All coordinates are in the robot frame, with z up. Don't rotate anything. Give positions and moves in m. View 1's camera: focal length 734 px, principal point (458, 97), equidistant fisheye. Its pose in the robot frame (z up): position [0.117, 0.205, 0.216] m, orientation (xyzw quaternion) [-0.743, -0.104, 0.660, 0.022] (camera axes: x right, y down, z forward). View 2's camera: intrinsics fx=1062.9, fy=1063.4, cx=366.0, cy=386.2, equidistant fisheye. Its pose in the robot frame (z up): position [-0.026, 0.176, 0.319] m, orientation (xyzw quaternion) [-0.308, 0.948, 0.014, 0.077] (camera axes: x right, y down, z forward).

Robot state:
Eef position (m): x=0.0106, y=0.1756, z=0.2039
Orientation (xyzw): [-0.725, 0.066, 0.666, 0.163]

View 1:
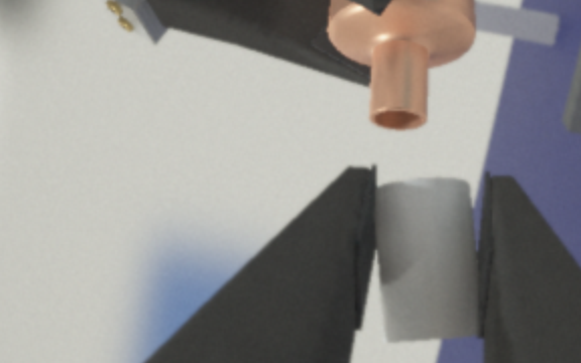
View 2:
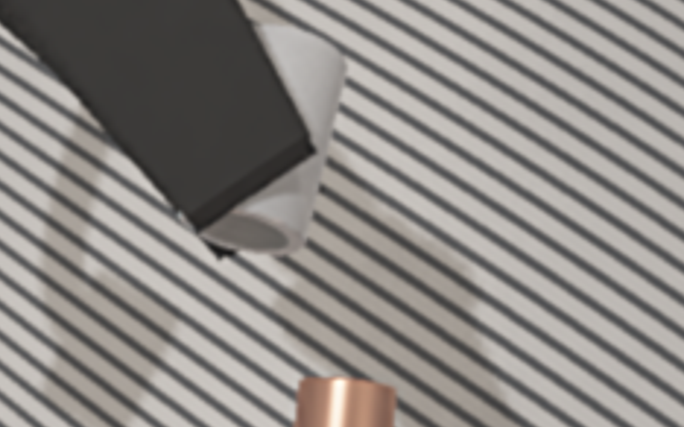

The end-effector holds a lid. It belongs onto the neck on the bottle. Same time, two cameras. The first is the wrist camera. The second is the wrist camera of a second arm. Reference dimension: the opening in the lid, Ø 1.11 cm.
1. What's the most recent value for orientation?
[-0.725, 0.066, 0.666, 0.163]
